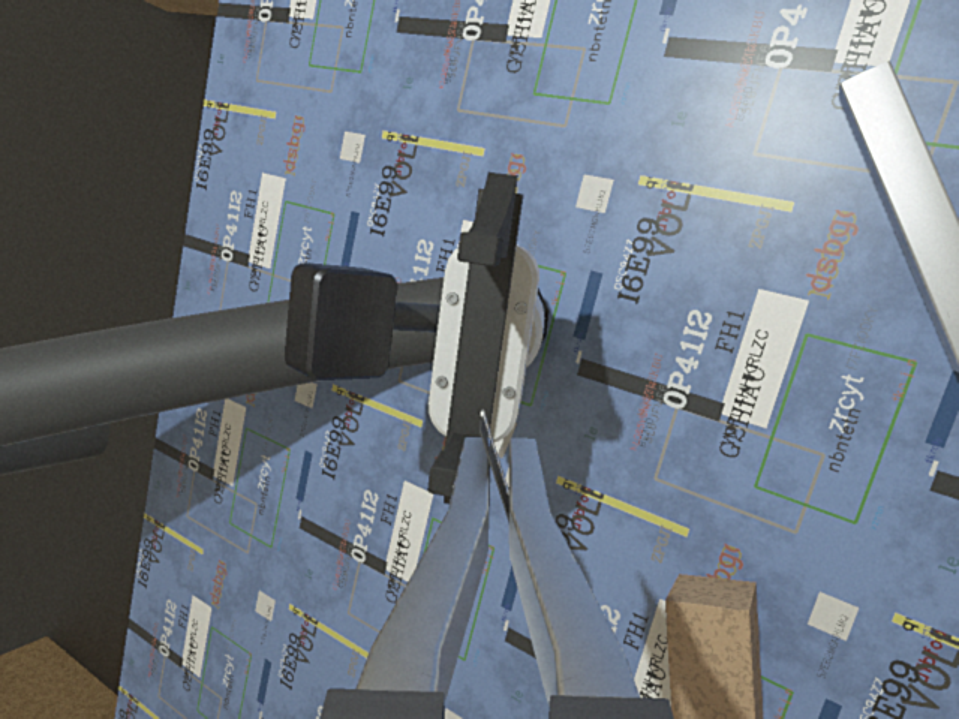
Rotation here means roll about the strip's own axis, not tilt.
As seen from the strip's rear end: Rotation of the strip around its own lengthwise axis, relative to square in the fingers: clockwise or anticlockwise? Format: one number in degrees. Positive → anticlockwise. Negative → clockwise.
+18.0
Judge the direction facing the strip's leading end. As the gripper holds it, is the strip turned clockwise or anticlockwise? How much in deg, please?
clockwise, 18.0°
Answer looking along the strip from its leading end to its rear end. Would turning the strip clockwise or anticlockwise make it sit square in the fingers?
anticlockwise
